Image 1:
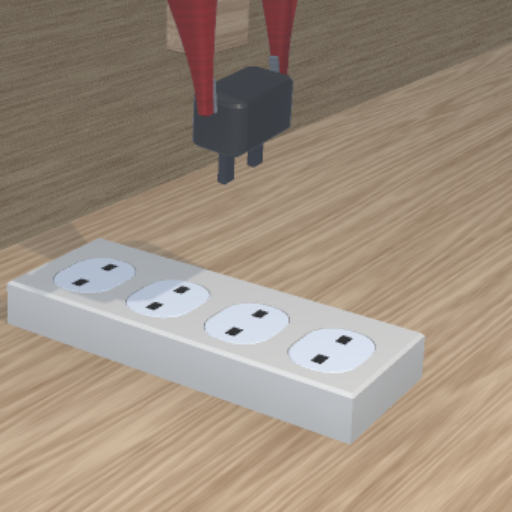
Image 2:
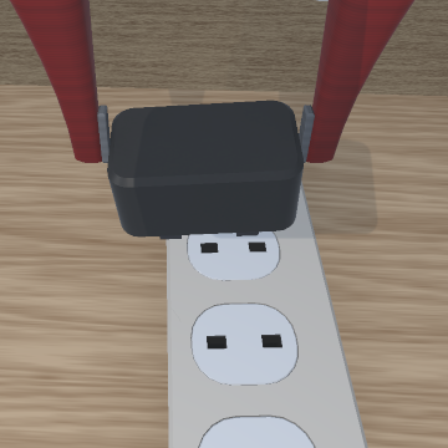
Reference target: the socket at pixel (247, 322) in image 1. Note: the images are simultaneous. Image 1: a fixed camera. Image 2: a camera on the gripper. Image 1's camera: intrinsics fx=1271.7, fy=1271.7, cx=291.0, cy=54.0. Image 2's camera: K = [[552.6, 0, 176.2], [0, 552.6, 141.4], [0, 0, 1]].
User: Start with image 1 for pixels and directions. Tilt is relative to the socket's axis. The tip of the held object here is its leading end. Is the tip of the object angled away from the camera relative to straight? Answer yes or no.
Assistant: yes

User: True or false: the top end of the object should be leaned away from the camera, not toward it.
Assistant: True
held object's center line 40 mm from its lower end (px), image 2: (203, 141)
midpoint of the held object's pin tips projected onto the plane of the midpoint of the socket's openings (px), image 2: (200, 355)
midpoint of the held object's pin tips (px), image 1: (240, 173)
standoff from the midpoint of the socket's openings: 79.3 mm
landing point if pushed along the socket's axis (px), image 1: (235, 340)
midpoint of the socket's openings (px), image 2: (244, 341)

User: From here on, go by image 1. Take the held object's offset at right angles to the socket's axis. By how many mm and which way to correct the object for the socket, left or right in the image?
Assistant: 5.2 mm right

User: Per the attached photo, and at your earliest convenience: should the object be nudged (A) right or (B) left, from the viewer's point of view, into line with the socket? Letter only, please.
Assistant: A

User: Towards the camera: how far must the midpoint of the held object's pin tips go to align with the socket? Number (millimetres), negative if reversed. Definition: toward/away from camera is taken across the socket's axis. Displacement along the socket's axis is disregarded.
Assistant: -17.8

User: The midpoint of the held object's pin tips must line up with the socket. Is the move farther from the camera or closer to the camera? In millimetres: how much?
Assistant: farther, 17.8 mm
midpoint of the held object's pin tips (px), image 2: (208, 232)

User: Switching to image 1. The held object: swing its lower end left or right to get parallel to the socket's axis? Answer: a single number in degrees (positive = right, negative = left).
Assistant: 1
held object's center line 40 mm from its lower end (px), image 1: (244, 87)
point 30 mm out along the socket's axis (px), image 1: (249, 262)
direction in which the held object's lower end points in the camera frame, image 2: [0.08, 0.66, 0.74]

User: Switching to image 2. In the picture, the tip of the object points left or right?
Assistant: right
